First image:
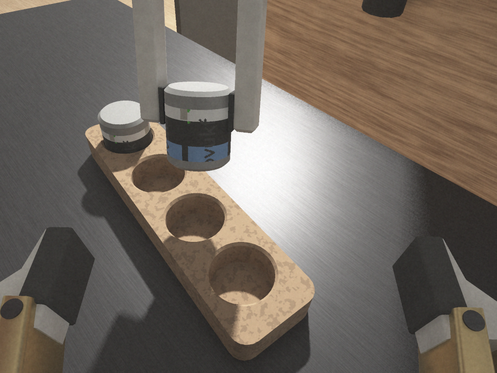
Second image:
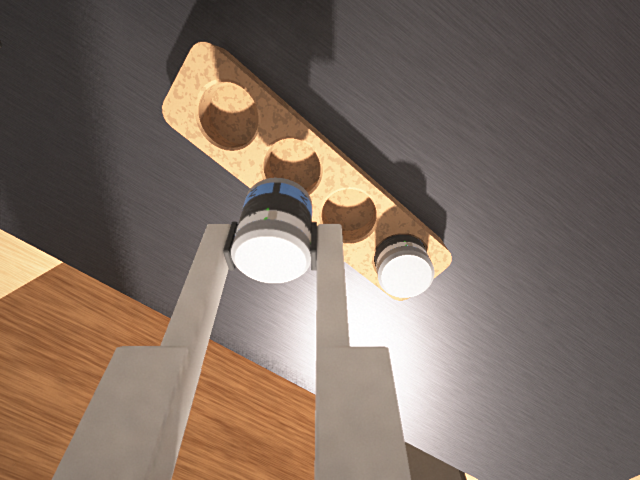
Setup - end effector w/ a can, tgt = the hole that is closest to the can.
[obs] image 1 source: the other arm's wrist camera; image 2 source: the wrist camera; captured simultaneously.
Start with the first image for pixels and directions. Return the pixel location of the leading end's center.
(199, 161)

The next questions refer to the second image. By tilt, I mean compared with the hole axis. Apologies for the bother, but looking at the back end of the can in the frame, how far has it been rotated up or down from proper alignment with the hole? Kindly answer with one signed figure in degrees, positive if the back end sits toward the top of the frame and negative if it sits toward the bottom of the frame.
-20°

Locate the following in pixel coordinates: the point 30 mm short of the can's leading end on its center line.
(272, 247)

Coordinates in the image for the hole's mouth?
(291, 169)

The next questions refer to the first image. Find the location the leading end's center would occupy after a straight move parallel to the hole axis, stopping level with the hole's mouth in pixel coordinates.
(201, 204)

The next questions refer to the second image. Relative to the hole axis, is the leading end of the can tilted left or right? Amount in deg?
Left, 5°

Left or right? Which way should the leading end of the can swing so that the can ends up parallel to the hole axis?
Right

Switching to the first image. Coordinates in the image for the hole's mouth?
(195, 216)

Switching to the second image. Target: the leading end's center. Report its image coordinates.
(279, 203)

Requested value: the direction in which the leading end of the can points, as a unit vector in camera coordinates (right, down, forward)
[0.00, -0.71, 0.71]

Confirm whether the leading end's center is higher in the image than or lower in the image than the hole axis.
Lower

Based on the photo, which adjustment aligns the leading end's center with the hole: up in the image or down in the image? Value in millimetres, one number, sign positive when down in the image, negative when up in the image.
-9

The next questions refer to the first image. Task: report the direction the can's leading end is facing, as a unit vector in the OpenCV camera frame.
[-0.05, 0.91, 0.42]

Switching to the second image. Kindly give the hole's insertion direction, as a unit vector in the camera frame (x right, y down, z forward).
[0.08, -0.43, 0.90]

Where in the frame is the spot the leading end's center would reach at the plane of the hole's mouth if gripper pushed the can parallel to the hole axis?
(291, 185)

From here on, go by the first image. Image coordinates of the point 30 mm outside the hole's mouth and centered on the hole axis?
(192, 178)

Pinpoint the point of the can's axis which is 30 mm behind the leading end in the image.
(198, 103)

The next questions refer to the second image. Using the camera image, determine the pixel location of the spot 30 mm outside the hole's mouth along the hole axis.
(281, 182)
